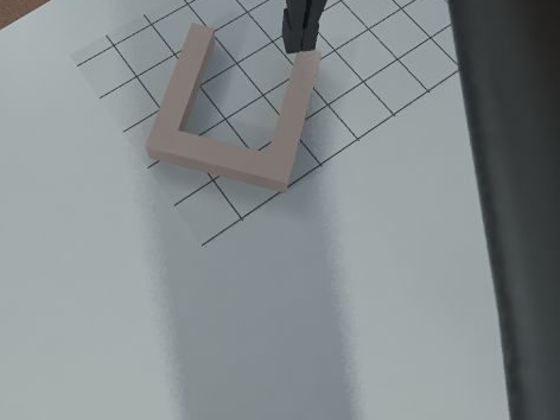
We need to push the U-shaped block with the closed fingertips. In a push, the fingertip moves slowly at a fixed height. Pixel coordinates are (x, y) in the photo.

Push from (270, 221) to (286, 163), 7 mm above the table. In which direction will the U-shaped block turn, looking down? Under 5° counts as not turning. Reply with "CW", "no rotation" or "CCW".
CCW
